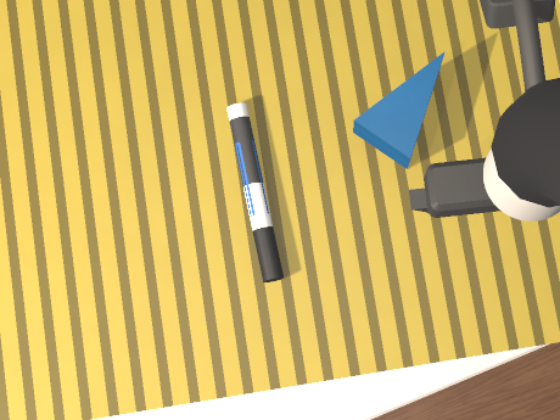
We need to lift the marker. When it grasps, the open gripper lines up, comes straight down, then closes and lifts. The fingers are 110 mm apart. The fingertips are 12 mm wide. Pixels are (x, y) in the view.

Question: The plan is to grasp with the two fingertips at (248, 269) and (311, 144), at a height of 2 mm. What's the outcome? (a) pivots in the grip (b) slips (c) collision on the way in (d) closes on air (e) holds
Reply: e
